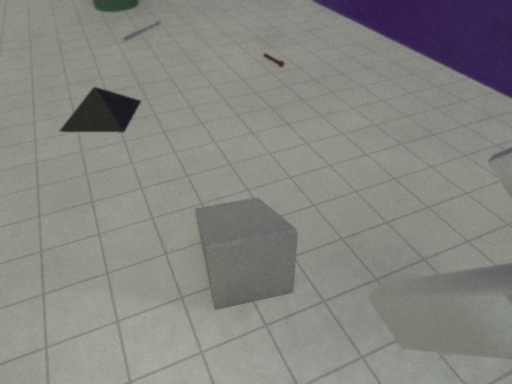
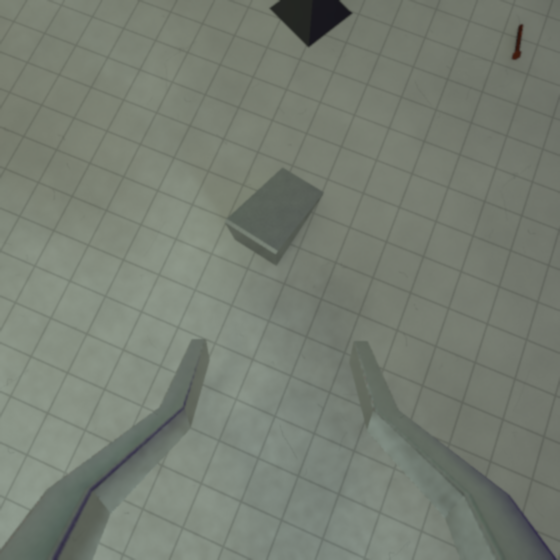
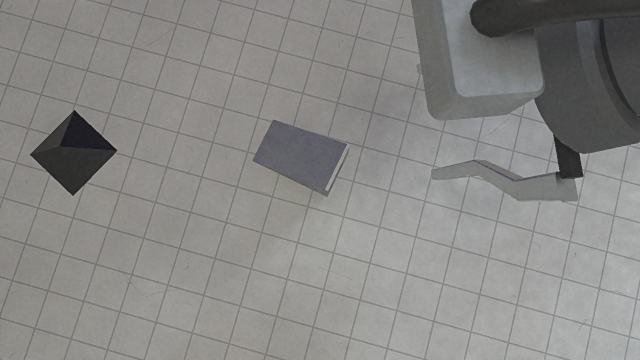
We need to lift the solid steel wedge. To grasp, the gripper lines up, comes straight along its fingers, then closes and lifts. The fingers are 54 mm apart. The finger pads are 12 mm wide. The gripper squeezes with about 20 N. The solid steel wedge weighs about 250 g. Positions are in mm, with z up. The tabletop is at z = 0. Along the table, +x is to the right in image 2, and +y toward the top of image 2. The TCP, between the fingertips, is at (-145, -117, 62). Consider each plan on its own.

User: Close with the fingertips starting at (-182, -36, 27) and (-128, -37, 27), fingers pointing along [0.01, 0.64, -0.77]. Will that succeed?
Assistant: No.

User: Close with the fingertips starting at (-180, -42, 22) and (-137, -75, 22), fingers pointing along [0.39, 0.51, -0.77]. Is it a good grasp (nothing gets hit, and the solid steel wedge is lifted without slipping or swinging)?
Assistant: Yes

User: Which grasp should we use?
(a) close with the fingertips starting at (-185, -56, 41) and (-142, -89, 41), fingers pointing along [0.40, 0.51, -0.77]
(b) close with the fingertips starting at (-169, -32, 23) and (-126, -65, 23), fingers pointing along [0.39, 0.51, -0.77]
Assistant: (b)

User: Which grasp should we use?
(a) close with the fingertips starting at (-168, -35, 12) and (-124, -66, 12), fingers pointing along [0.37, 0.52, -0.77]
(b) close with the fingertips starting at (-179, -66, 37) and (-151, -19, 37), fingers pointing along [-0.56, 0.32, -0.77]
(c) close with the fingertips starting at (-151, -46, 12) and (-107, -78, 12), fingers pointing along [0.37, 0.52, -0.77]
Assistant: (a)

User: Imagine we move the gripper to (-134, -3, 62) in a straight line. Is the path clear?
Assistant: Yes

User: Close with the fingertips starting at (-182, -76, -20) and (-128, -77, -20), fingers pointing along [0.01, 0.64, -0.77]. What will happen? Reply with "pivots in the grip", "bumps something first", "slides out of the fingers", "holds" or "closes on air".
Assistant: bumps something first

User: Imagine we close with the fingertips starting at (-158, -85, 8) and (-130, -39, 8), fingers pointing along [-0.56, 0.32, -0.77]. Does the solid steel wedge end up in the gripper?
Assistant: No

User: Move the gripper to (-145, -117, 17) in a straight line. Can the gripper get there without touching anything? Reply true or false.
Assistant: true

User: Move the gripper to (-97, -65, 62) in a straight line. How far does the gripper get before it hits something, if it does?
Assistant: All the way

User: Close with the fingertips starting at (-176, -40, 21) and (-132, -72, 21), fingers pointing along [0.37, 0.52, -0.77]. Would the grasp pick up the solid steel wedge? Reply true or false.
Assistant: true
